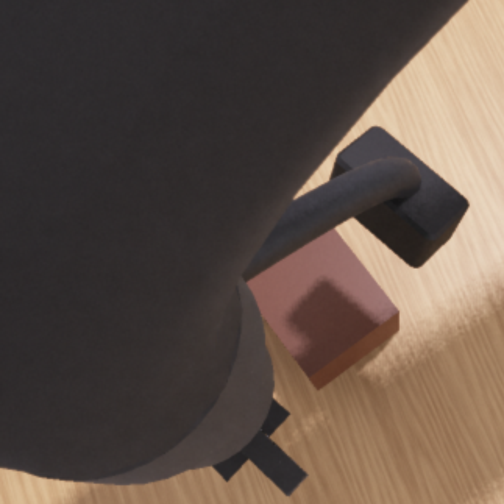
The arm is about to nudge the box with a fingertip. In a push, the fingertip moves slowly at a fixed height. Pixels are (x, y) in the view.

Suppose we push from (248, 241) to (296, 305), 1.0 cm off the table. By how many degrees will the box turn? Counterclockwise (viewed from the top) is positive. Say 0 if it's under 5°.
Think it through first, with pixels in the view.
In the view, it goes mostly down.
The center of mass is at (320, 305). Projected to the push's height, it's at (323, 310).
The push's line passes left of the center of mass.
Pushing down, left of the center of mass, turns it counterclockwise.
Answer: 12
